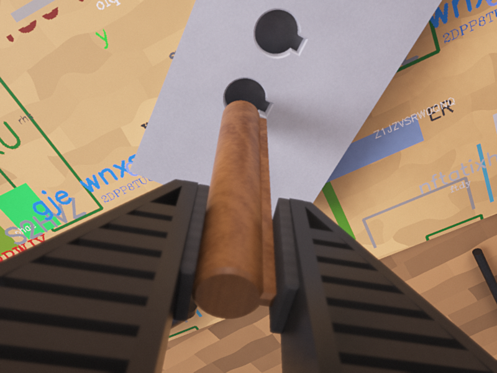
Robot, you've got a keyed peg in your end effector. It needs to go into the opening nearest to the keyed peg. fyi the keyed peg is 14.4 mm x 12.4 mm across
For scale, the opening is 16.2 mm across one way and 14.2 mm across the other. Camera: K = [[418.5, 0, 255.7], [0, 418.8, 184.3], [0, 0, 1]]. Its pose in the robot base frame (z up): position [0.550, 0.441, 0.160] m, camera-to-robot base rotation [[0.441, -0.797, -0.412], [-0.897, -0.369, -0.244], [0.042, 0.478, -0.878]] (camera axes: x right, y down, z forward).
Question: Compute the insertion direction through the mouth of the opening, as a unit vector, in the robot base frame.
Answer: [0.00, 0.00, -1.00]

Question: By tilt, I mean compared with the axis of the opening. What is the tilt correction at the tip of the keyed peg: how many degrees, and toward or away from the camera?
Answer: 3° away from the camera

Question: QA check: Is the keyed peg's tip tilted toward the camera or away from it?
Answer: The tip is tilted 3° toward the camera.

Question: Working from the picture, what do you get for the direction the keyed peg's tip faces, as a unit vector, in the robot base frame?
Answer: [0.07, -0.01, -1.00]

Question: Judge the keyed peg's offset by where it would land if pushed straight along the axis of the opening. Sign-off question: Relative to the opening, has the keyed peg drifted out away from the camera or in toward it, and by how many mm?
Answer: Out away from the camera, 3.8 mm

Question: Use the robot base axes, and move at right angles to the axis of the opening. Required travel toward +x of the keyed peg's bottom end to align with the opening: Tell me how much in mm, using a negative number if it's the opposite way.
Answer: +4.2

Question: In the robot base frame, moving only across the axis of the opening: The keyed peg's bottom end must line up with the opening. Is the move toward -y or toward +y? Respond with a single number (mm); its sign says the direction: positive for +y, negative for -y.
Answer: +0.3

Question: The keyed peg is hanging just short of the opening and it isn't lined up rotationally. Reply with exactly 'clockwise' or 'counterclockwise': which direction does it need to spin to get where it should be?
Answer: clockwise

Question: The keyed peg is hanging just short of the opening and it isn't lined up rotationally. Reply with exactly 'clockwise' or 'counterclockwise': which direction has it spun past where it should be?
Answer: counterclockwise

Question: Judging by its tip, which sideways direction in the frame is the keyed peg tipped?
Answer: Right

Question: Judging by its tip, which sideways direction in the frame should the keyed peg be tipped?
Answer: Left

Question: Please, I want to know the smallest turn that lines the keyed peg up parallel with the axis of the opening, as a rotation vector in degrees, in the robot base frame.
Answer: [1, 4, 0]
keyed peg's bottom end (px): (241, 117)
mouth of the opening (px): (245, 99)
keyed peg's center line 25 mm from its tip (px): (238, 153)
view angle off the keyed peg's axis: 23°
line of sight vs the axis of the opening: 17°
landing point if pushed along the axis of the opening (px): (240, 110)
